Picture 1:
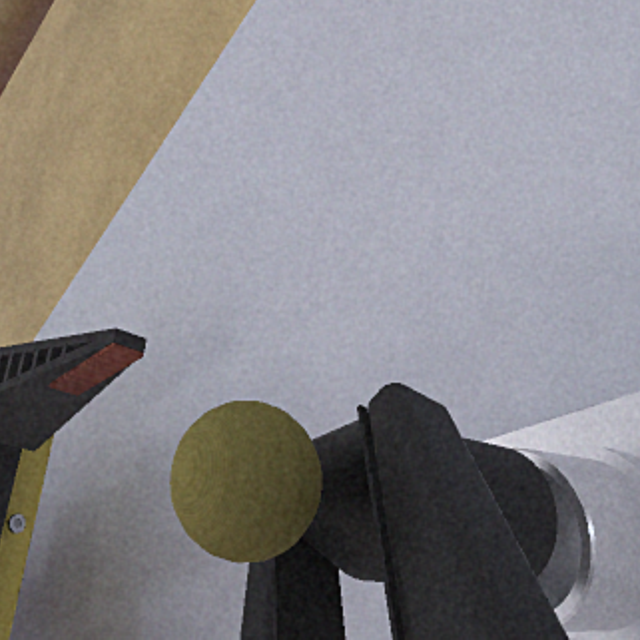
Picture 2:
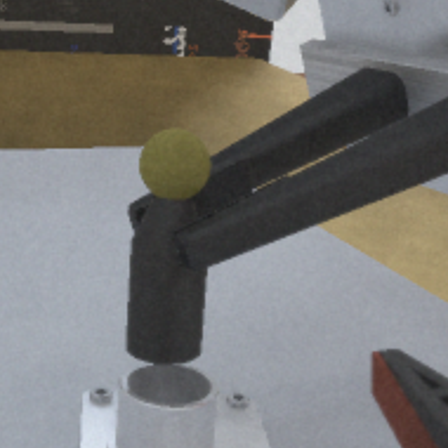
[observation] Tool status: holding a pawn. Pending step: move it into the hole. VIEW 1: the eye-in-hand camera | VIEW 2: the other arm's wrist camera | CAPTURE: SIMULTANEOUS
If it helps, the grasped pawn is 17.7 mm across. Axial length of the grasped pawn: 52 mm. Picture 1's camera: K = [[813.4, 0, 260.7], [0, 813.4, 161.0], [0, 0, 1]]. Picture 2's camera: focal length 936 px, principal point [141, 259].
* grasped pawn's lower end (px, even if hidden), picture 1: [500, 515]
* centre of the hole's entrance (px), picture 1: [518, 535]
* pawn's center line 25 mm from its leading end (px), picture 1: [371, 497]
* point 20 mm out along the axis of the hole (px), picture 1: [417, 528]
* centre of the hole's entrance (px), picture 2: [169, 383]
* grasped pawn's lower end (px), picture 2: [163, 351]
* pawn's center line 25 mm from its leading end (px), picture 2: [169, 248]
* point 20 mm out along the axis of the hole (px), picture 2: [176, 304]
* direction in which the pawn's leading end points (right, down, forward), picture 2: [-0.05, 0.96, 0.27]
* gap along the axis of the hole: 6.8 mm
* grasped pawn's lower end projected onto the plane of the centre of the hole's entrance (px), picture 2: [161, 377]
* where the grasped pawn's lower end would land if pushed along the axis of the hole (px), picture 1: [533, 518]
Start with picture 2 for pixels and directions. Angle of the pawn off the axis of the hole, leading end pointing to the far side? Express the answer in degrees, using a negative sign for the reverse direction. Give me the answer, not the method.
-4
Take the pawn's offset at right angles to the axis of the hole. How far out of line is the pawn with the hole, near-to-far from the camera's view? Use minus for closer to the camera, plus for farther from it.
+2.8 mm
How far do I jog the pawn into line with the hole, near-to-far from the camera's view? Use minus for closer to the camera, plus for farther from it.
-2.8 mm
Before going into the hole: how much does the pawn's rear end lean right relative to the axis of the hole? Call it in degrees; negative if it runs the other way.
-1
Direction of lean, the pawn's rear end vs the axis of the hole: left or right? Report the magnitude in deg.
1° left
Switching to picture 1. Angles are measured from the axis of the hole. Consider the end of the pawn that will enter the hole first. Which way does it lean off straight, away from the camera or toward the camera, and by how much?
Away from the camera, 4°
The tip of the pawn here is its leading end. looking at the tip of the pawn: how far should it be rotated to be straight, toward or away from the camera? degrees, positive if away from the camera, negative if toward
-4°
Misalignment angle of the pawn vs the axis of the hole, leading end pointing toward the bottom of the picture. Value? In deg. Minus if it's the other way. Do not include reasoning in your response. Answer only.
+2
